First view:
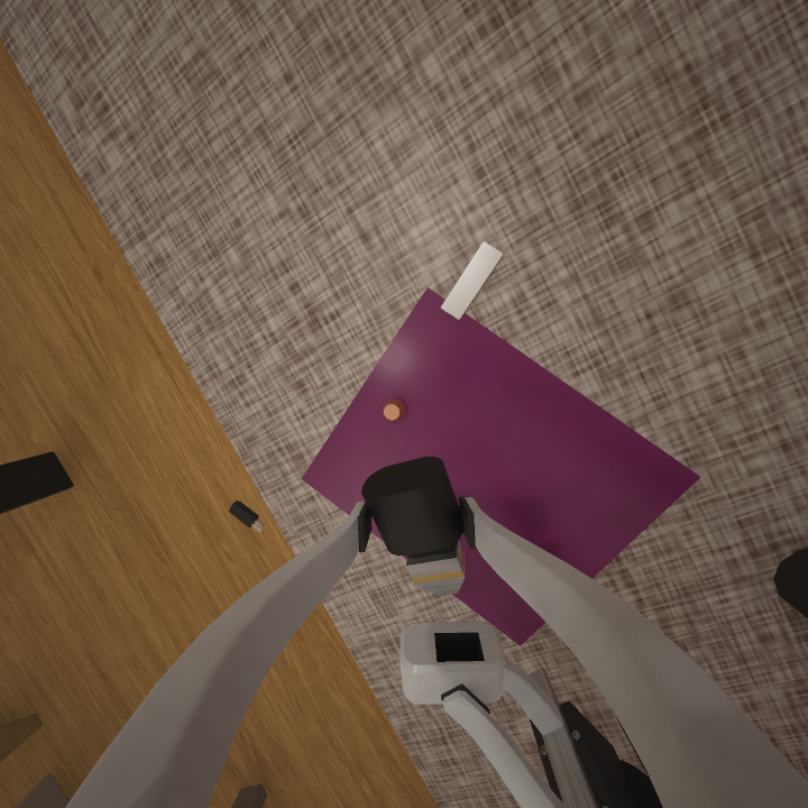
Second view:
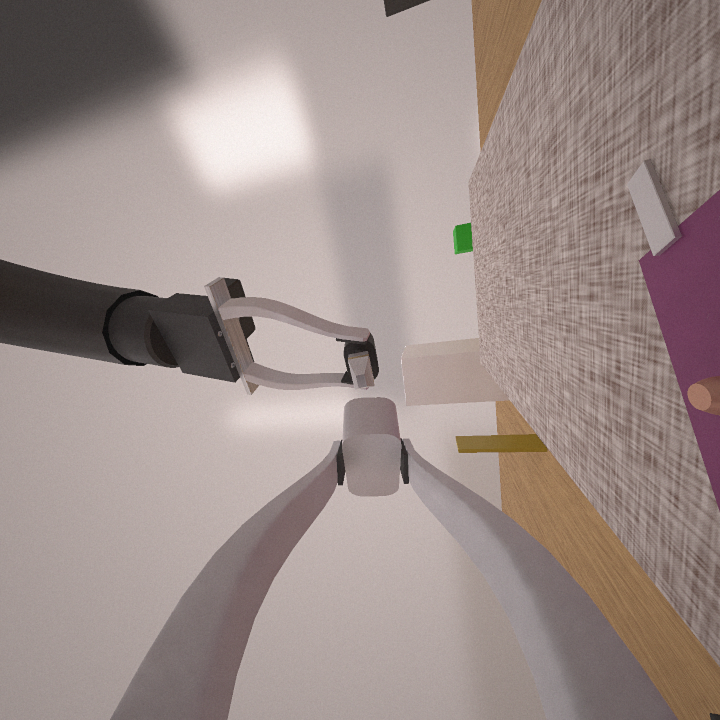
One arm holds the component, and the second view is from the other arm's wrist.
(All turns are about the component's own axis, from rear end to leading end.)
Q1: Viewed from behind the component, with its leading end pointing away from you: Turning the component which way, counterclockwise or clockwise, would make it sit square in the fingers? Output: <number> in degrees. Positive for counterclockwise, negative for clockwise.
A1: +8.6

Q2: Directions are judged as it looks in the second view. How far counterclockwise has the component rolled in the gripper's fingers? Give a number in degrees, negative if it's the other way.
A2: +8.6

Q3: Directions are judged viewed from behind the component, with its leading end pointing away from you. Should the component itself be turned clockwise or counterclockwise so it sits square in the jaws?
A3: counterclockwise

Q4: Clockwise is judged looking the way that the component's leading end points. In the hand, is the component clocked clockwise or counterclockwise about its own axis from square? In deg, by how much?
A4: clockwise, 8.6 degrees
